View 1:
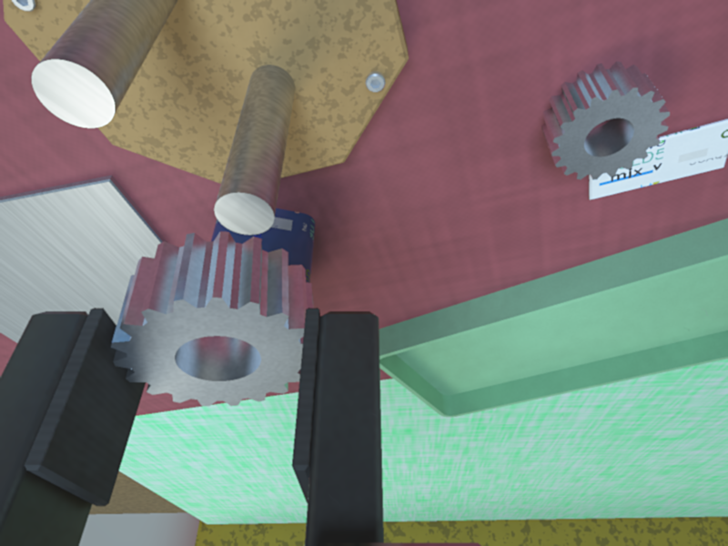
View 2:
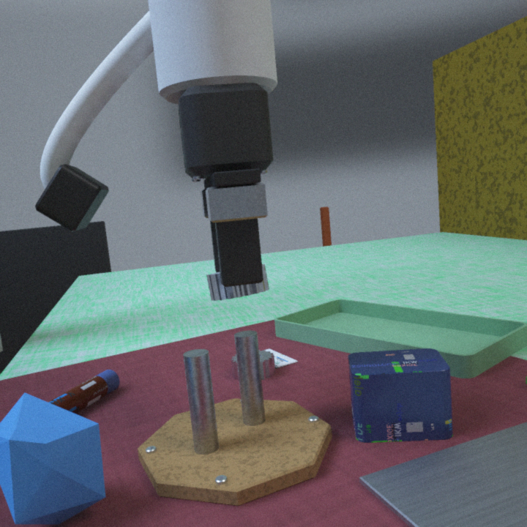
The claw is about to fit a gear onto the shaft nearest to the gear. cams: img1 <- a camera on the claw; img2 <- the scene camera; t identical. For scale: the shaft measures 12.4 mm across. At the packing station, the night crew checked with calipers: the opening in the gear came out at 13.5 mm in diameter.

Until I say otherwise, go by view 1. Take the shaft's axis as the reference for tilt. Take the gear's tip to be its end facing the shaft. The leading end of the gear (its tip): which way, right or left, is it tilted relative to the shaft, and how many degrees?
Left, 5°
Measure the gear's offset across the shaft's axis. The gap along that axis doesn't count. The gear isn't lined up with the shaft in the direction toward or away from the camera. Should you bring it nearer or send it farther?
Farther
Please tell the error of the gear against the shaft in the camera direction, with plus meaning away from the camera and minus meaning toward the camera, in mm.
-0.8 mm
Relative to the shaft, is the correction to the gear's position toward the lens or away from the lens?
Away from the lens
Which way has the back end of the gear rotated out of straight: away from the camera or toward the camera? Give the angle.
Toward the camera, 6°
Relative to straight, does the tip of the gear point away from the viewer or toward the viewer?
away
